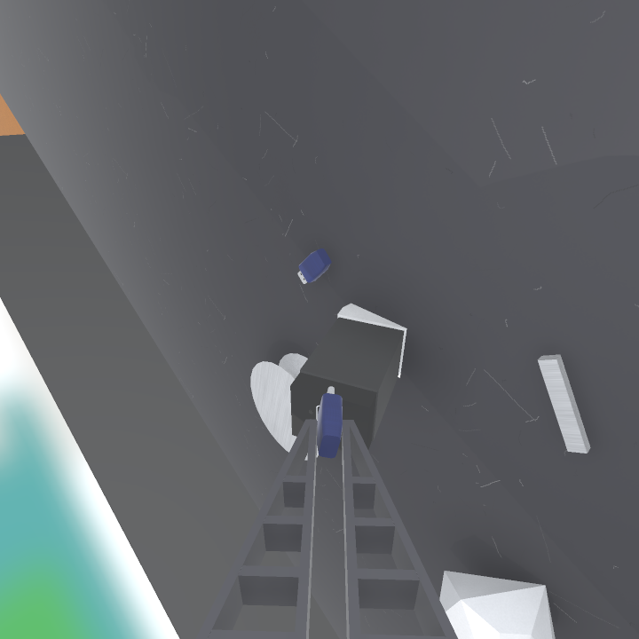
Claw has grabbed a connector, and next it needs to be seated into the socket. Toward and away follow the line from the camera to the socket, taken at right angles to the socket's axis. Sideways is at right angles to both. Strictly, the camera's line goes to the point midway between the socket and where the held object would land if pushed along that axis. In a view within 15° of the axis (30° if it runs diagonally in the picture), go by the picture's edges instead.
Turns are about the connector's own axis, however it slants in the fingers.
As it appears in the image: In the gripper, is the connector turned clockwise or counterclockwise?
clockwise
